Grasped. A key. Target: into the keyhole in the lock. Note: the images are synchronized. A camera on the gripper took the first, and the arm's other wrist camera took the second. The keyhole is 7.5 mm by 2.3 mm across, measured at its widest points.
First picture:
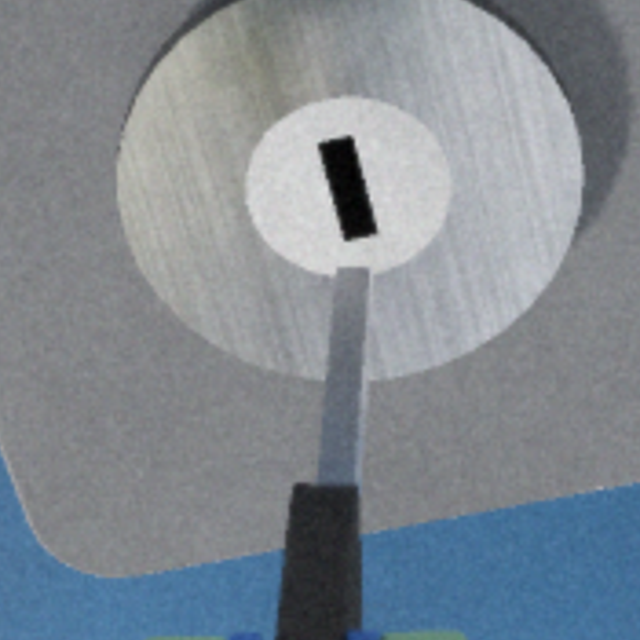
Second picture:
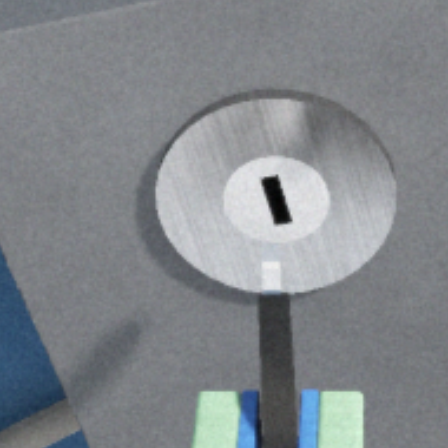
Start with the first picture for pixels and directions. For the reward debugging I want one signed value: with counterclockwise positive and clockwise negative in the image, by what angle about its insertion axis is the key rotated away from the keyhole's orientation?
-12.5°
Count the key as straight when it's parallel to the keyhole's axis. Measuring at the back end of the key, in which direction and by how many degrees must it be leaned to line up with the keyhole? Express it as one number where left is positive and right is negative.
-4.3°
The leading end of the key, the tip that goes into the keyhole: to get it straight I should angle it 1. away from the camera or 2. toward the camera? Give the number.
1
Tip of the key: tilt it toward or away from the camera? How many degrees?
Away, 9.2°
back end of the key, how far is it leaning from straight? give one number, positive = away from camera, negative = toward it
+9.2°
